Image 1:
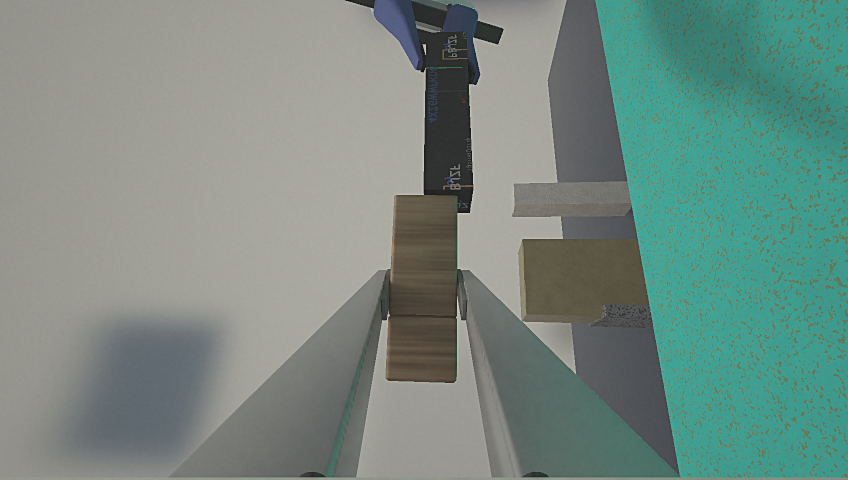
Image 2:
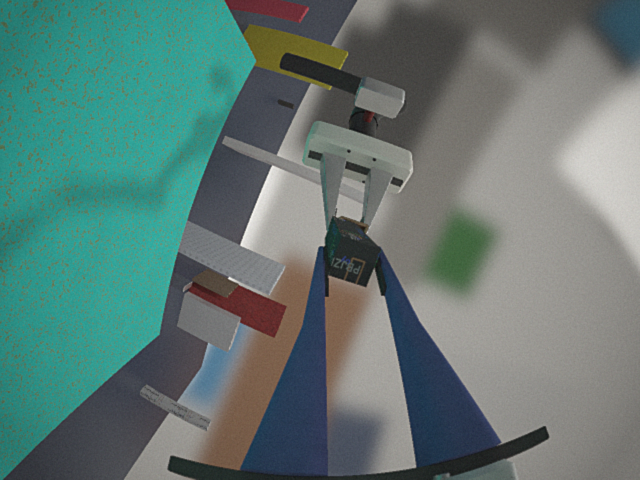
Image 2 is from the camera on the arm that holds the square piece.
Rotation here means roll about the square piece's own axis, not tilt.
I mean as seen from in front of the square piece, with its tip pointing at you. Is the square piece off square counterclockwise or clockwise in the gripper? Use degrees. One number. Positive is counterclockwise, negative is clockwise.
19
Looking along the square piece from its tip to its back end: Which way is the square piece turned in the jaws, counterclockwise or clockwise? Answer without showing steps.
Counterclockwise
